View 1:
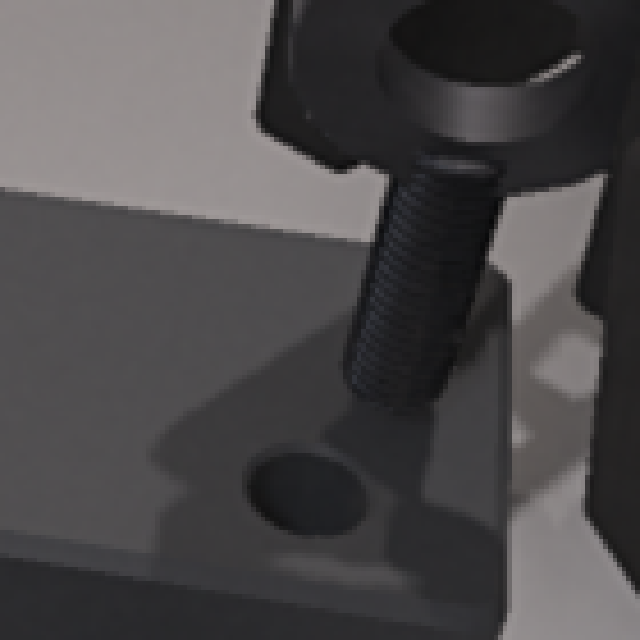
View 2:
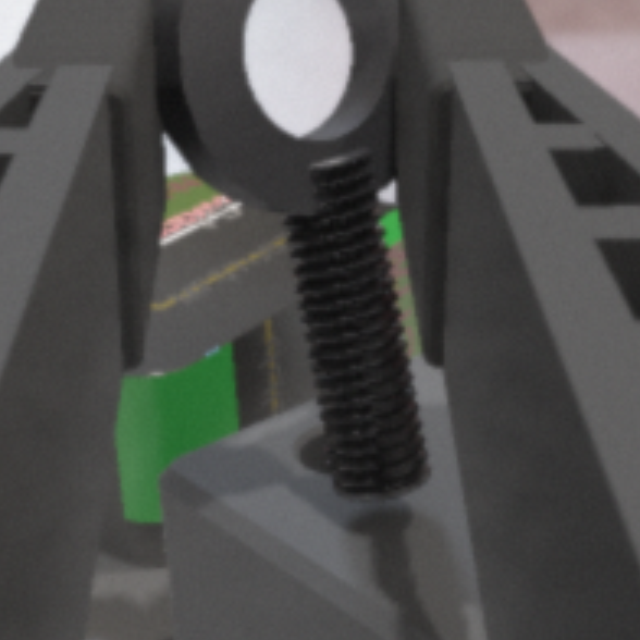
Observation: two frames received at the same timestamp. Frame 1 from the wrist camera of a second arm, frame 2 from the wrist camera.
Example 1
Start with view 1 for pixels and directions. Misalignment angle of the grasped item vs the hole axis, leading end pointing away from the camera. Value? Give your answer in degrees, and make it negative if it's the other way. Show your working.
If it were straight, the grasped item would be seen about 49° from end-on
It's seen about 38° from end-on
Its top leans 49 - 38 = 11° closer to the camera, so its leading end points farther from the camera
Answer: 11
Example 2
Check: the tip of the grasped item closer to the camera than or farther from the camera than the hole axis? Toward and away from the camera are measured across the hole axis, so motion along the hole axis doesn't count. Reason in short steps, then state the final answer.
View 1: leading end at [394, 372], hole at [309, 489]
View 2: leading end at [382, 482], hole at [348, 446]
Let g be the gap along the axis, d the offset away from view 1's camera, and s the offset to the right in view 1
s ≈ 3.9 mm
In view 1 it looks 9.6 mm out along the axis: 0.73 g + 0.69 d - 0.01 s = 9.6
In view 2 it looks -2.9 mm out along the axis: 0.88 g - 0.41 d - 0.26 s = -2.9
Solving: g = 2.9 mm, d = 10.9 mm
Answer: farther
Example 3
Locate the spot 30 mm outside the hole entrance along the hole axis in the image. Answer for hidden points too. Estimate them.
[385, 151]
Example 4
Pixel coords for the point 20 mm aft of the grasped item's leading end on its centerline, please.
[445, 192]
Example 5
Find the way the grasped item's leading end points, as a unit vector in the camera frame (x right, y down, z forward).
[0.02, 0.58, 0.81]
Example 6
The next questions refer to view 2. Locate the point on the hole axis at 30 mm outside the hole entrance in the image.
[325, 111]
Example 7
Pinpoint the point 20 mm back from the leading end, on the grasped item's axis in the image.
[335, 236]
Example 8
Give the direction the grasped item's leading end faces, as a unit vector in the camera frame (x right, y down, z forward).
[0.19, 0.97, 0.15]
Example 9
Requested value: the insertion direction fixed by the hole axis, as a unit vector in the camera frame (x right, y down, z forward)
[0.07, 0.95, 0.30]
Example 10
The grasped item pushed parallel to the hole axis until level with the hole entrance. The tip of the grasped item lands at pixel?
[384, 515]
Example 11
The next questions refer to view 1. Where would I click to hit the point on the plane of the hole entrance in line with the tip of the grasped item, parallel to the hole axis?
[387, 402]
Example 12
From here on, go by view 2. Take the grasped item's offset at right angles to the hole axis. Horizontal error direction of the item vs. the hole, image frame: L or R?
R
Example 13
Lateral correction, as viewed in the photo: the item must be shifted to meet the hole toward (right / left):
Left
